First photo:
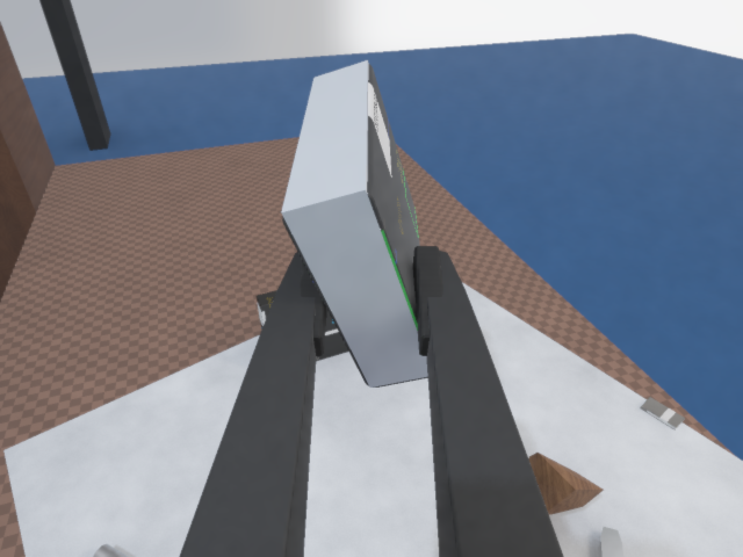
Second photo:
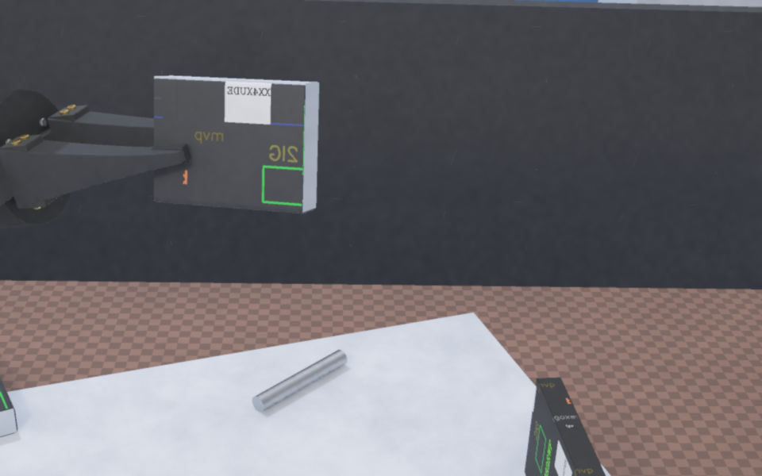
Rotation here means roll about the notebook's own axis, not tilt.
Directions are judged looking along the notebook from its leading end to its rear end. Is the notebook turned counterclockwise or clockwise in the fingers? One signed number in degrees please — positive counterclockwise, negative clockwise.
-17
